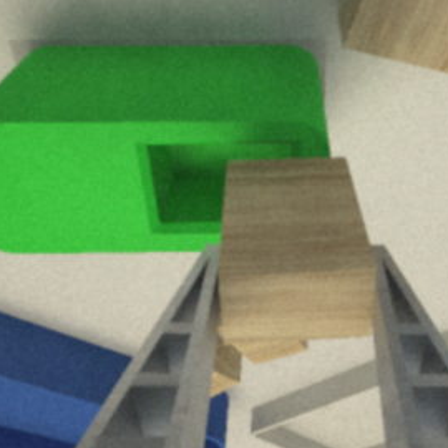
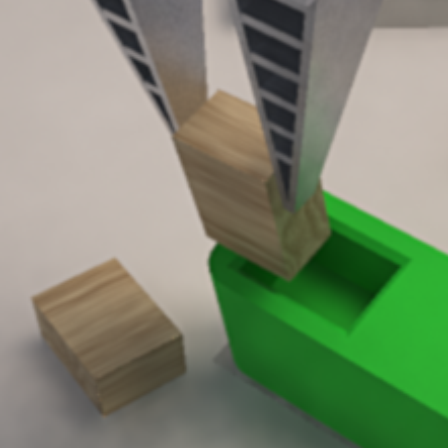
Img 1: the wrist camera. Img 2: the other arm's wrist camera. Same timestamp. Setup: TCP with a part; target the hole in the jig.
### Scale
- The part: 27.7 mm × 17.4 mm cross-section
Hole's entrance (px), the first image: (222, 189)
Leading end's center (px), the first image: (287, 189)
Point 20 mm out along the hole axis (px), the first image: (213, 247)
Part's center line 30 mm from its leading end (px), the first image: (295, 279)
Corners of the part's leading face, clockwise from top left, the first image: (227, 160), (345, 156), (342, 215), (231, 220)
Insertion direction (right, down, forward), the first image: [-0.03, -0.52, 0.86]
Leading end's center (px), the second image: (268, 235)
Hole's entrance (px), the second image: (319, 263)
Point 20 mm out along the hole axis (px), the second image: (313, 212)
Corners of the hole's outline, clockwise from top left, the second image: (294, 204), (401, 261), (346, 327), (237, 264)
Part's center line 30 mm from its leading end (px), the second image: (246, 155)
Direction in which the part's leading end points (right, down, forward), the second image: [0.14, 0.52, 0.84]
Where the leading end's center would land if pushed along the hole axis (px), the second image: (268, 238)
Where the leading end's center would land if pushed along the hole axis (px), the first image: (287, 186)

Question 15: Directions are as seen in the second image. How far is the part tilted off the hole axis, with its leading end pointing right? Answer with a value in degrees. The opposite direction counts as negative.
3

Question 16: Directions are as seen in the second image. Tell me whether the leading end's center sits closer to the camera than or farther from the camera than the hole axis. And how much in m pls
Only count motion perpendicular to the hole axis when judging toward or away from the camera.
Farther, 0.0104 m

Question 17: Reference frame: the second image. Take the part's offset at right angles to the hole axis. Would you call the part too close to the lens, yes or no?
No

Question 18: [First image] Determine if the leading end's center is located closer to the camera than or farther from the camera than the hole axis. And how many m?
Closer, 0.0022 m

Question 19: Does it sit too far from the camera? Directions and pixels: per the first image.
No.
